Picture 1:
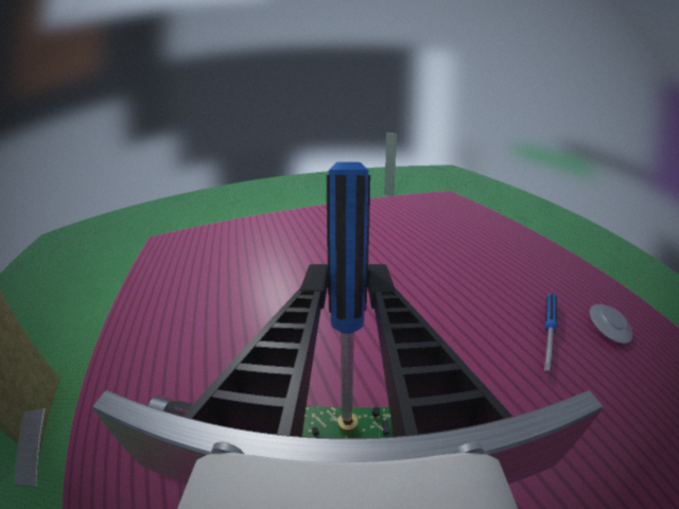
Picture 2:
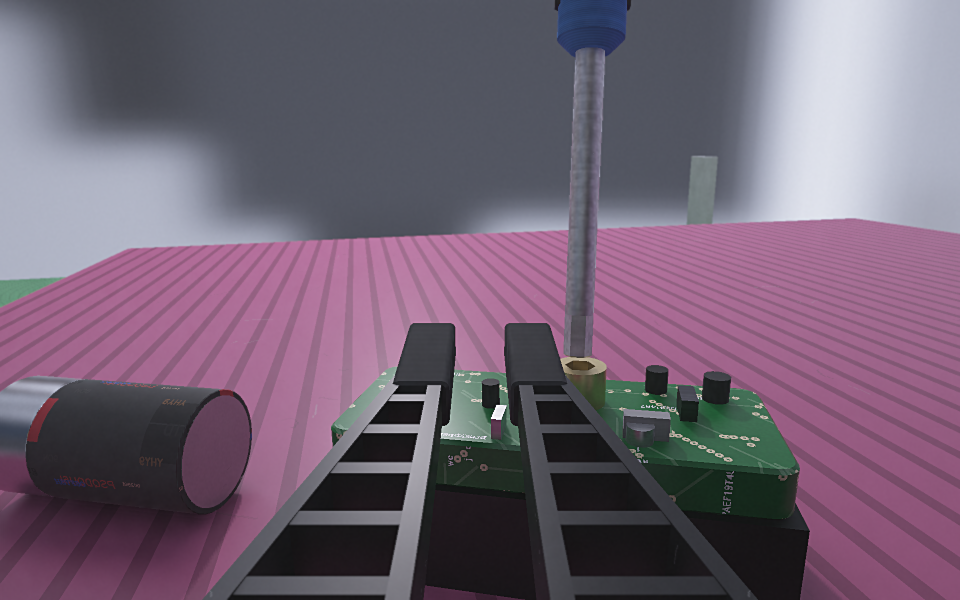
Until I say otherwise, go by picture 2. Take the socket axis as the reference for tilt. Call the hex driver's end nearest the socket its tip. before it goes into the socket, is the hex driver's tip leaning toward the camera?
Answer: yes

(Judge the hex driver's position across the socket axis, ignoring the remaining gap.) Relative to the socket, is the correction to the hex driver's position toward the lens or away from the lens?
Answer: Toward the lens

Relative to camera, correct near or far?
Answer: Near

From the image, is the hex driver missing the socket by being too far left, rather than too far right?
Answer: Yes
